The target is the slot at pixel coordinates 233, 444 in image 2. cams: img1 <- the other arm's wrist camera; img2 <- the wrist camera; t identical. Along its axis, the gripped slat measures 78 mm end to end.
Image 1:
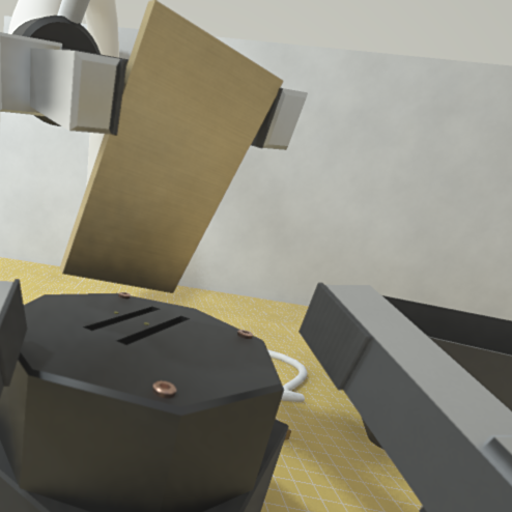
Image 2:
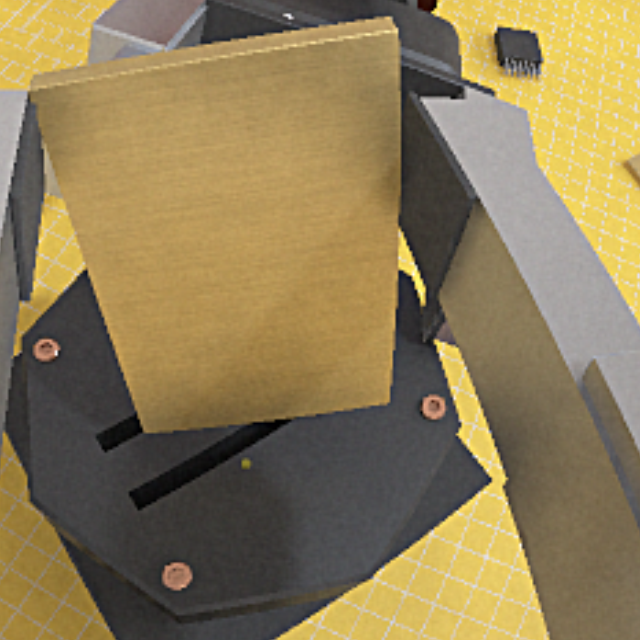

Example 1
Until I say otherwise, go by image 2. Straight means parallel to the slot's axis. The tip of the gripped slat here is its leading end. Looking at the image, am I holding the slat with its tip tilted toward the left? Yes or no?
No
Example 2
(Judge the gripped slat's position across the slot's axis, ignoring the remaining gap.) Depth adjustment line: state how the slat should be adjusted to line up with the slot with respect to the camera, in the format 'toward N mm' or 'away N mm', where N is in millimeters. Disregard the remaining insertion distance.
toward 3 mm
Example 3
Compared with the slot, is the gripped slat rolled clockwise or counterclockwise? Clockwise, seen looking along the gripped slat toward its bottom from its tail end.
Clockwise
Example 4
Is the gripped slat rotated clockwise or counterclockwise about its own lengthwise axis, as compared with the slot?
Clockwise
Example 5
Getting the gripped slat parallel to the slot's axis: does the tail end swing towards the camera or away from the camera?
Towards
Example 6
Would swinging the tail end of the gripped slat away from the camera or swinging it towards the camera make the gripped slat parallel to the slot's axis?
Towards
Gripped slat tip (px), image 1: [120, 282]
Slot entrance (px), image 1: [126, 316]
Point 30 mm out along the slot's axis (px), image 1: [137, 242]
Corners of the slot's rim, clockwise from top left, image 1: [82, 327], [152, 306], [160, 309], [92, 331]
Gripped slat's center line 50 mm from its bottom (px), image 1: [178, 147]
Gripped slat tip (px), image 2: [266, 412]
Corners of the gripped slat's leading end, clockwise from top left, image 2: [145, 416], [385, 386], [389, 403], [144, 434]
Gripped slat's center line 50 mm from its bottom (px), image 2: [238, 219]
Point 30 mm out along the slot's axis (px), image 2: [241, 395]
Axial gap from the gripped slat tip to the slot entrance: 15 mm
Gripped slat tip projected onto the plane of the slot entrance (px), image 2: [260, 435]
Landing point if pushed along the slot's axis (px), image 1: [114, 318]
